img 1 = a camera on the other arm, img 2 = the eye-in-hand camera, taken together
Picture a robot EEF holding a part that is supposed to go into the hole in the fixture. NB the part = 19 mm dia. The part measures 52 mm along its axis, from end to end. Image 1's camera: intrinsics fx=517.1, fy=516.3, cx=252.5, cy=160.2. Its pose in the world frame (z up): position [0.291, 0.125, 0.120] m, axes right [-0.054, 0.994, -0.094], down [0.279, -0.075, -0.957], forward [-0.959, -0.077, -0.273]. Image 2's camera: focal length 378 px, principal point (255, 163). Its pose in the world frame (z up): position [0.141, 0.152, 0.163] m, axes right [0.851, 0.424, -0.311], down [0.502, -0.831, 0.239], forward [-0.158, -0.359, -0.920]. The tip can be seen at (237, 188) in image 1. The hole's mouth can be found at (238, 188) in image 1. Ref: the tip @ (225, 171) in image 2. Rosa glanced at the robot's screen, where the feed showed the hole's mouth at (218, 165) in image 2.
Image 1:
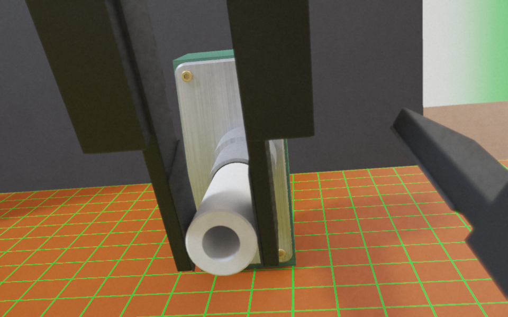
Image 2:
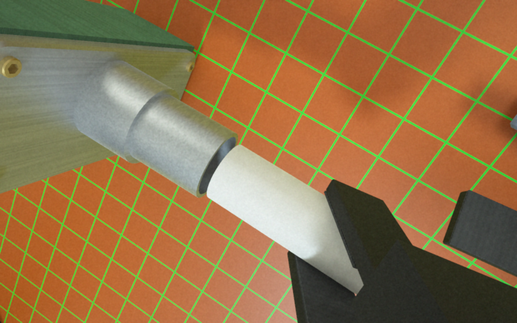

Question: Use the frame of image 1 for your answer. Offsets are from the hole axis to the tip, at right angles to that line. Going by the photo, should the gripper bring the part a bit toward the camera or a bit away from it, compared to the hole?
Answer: A bit away from the camera, 1.0 mm.
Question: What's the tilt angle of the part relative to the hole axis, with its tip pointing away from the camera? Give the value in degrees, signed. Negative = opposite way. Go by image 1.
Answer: 3
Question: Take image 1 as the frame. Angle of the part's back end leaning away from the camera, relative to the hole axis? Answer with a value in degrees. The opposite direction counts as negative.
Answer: -3
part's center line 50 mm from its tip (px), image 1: (221, 241)
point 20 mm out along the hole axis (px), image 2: (273, 199)
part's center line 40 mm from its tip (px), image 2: (340, 243)
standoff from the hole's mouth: 3.1 mm
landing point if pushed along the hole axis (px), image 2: (216, 166)
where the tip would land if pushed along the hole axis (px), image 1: (238, 185)
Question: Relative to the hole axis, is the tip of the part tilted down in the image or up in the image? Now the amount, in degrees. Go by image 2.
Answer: up, 1°
